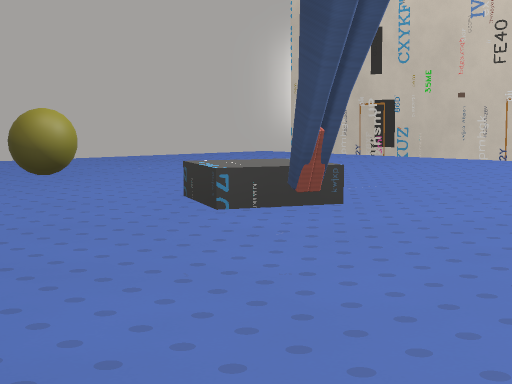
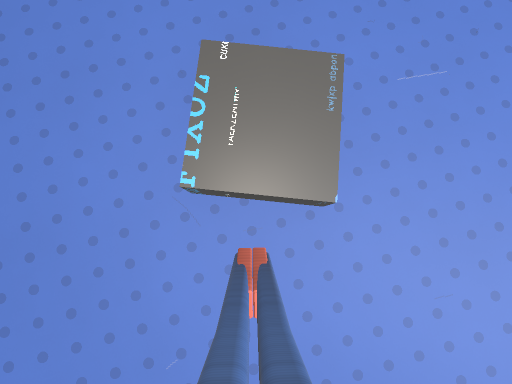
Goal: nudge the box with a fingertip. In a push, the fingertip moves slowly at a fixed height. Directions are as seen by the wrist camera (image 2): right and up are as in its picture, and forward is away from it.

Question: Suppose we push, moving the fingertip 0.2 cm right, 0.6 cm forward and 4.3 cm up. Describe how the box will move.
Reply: It slides along with almost no turn.
